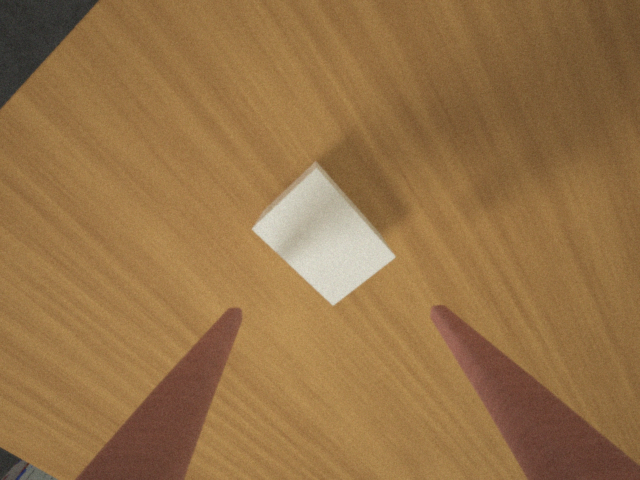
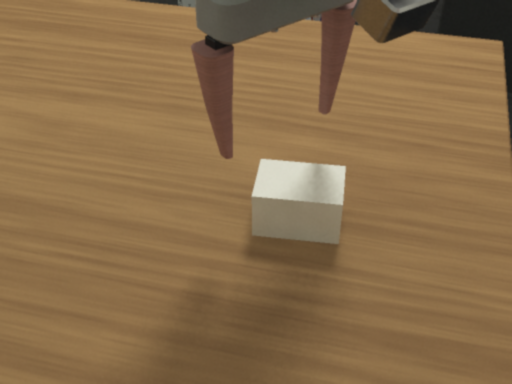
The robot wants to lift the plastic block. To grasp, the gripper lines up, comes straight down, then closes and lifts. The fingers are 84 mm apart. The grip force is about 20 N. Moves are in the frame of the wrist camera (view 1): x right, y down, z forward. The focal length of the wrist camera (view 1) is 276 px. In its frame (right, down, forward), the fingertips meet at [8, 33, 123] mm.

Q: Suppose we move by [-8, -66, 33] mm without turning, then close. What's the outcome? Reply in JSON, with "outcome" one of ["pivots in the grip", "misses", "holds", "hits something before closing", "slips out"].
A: {"outcome": "slips out"}
